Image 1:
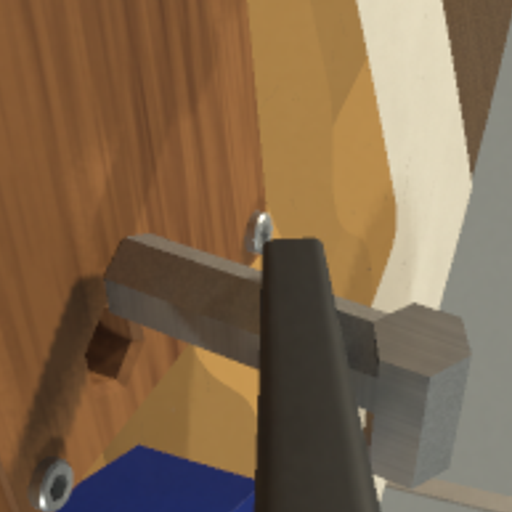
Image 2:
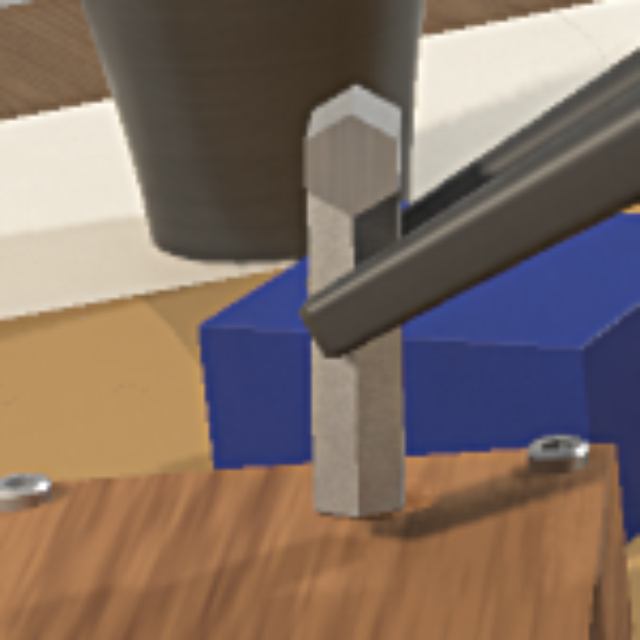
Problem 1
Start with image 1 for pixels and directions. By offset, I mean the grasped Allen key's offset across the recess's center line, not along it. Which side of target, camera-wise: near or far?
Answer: Near.
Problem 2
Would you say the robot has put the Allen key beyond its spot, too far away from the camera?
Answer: No
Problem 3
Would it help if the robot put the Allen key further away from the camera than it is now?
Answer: Yes
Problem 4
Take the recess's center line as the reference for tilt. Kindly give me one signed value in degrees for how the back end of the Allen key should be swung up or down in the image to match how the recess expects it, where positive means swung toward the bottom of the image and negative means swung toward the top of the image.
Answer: -7°
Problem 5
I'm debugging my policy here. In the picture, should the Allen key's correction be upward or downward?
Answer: Downward
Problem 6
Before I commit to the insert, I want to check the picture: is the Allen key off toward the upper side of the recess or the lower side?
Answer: It's off toward the upper side in the picture.
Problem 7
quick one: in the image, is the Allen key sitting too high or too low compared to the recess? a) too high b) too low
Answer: a
